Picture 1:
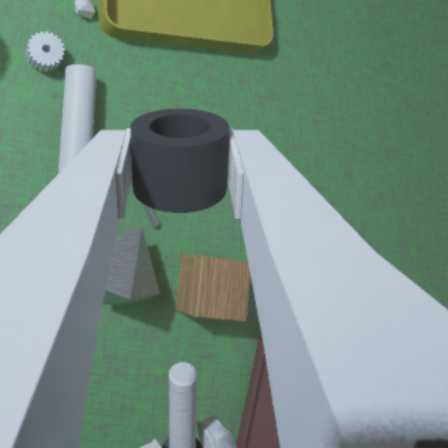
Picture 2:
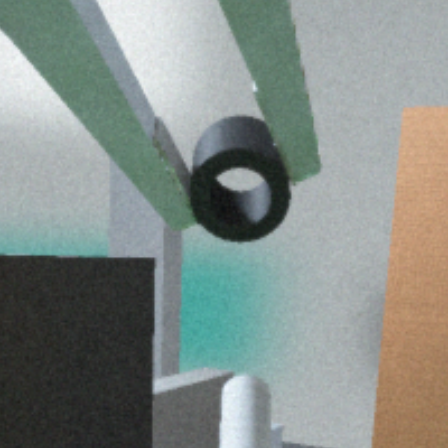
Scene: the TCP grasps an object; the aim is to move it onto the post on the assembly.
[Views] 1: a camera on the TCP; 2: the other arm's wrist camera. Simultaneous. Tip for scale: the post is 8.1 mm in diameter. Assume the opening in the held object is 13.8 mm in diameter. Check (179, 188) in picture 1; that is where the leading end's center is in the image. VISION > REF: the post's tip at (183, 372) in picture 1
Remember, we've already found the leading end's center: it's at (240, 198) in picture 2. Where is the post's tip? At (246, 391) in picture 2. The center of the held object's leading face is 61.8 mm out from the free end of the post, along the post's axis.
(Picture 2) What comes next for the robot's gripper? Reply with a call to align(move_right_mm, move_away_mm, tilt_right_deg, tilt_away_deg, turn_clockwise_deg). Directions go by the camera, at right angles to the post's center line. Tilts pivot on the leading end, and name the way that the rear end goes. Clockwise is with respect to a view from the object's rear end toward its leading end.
align(2.0, 1.6, 0, 0, 0)
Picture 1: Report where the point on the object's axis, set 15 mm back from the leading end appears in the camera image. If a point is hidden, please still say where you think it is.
(179, 129)
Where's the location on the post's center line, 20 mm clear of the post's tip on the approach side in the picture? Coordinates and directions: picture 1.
(183, 318)
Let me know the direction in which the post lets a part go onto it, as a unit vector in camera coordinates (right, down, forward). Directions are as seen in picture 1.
[0.00, 0.93, 0.37]
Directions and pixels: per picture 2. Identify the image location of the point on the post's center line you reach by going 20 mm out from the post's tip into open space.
(247, 319)
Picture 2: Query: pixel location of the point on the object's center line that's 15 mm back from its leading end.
(240, 165)
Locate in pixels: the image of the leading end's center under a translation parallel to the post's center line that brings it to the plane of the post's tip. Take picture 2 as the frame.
(234, 383)
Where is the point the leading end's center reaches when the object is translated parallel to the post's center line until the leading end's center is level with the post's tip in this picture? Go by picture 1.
(179, 379)
